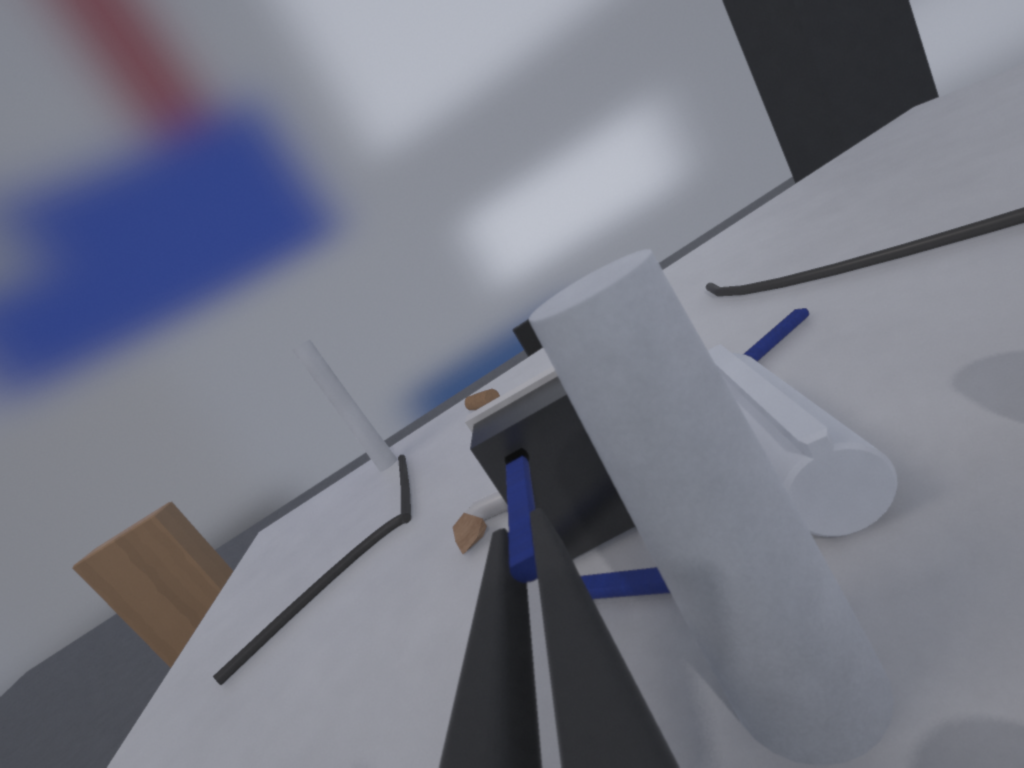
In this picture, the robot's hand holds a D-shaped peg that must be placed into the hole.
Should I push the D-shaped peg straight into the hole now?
Yes. It's lined up and straight, so slide it straight in.
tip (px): (517, 466)
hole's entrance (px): (516, 458)
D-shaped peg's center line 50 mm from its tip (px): (526, 562)
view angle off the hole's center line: 24°
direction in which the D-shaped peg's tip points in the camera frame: [-0.02, -0.27, 0.96]
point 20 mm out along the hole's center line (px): (519, 486)
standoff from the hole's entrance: 6.2 mm
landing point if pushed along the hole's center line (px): (516, 458)
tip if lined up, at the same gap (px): (517, 466)
